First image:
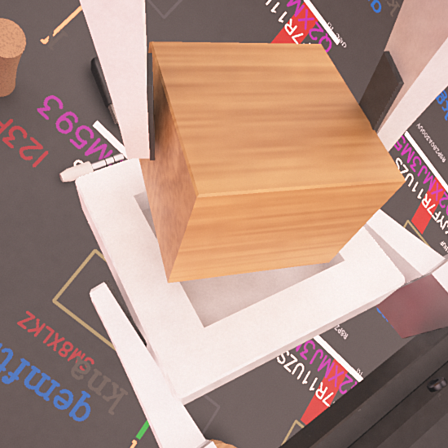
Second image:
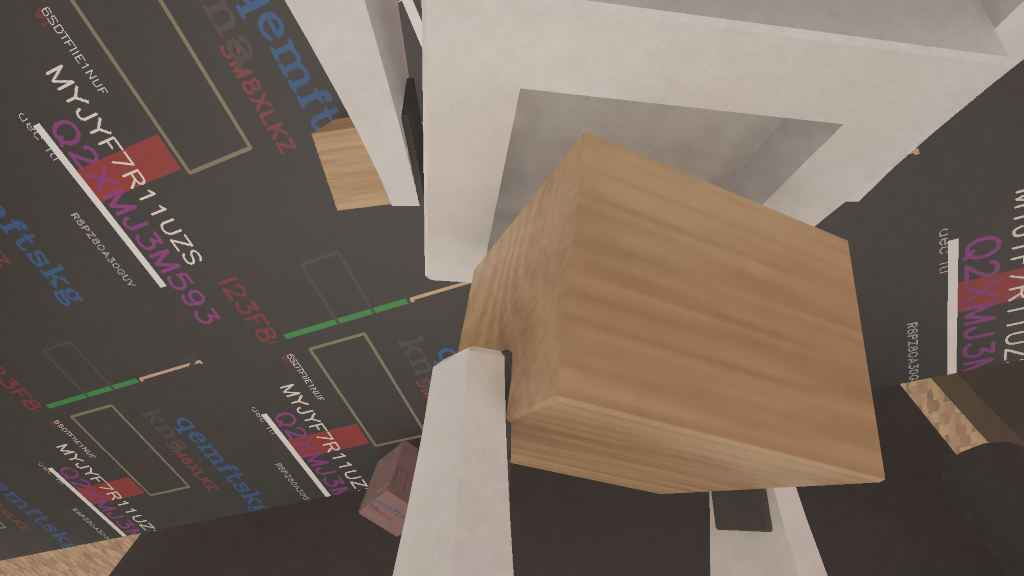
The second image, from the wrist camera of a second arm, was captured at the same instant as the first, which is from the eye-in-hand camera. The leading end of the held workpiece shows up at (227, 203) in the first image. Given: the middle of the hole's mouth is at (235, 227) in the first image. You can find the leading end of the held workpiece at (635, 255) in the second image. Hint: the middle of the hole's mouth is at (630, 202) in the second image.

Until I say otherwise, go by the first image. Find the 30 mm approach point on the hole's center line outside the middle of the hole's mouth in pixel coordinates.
(255, 165)
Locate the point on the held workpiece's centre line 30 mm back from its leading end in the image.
(261, 127)
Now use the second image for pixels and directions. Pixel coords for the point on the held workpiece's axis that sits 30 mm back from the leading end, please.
(627, 419)
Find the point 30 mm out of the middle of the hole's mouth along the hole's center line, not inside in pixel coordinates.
(647, 363)
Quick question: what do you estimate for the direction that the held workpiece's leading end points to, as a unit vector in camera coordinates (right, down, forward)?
[0.14, -0.89, 0.44]
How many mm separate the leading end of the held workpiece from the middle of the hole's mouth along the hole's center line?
8.3 mm
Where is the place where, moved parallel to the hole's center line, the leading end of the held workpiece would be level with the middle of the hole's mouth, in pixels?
(631, 216)
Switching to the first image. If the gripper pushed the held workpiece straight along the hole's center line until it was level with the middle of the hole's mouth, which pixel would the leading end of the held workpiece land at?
(223, 217)
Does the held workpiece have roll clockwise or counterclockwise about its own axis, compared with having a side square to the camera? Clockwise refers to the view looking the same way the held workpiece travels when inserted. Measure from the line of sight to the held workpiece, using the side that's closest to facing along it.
Counterclockwise
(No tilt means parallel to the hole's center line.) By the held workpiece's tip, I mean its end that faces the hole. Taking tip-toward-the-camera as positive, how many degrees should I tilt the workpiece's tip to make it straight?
-5 degrees
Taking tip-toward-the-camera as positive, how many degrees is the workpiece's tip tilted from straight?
5 degrees
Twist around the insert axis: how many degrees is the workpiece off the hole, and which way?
14°, clockwise
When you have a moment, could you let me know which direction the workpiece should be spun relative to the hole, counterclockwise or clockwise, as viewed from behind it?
Counterclockwise
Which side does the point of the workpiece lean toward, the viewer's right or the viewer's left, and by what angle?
The viewer's left, 6°
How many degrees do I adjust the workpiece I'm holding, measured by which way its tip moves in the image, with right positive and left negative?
6°
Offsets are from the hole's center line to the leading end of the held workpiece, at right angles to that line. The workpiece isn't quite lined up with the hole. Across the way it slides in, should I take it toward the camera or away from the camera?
toward
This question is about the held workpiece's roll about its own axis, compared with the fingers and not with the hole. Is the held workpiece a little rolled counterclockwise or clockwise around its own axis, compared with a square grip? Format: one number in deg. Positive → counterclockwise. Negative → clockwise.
11
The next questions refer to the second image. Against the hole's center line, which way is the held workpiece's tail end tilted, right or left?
Left
